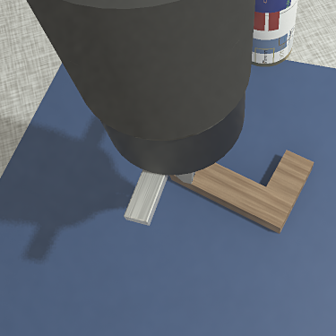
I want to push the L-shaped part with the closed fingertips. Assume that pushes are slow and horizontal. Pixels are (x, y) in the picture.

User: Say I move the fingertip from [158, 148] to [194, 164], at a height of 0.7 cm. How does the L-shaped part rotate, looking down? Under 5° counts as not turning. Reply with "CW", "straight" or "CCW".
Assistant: straight

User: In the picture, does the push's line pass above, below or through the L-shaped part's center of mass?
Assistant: Through it

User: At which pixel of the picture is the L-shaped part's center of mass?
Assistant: [247, 186]
